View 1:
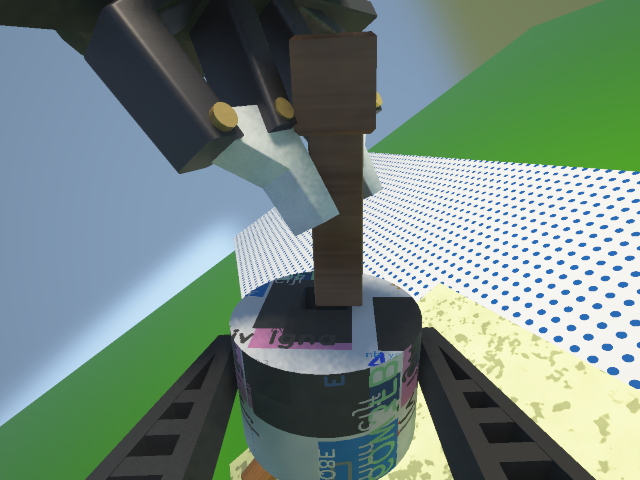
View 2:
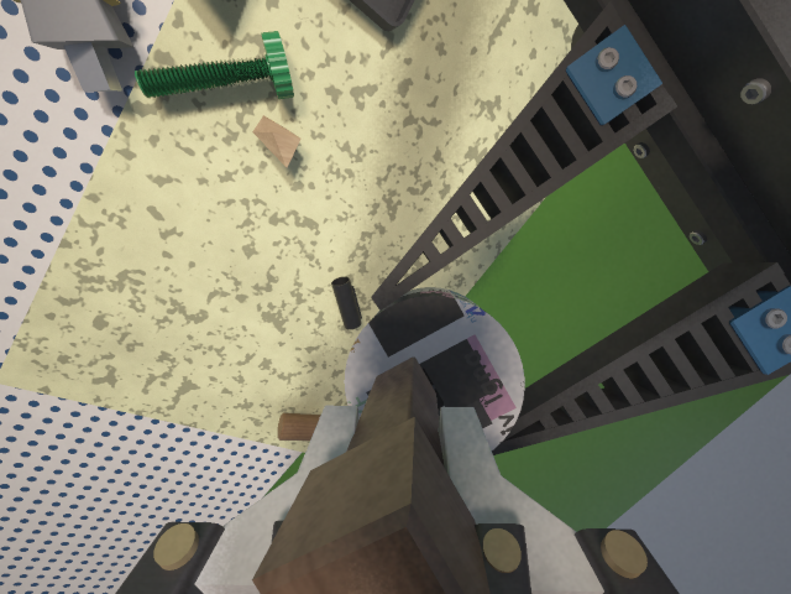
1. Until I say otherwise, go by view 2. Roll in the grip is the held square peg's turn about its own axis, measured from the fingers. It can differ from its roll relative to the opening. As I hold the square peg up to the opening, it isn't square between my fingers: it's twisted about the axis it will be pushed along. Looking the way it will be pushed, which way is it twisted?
Counterclockwise
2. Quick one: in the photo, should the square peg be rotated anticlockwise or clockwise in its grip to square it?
It should be rotated clockwise in its grip.
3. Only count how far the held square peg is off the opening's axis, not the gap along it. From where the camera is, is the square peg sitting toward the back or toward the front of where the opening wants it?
front
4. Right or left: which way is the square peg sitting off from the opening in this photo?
left
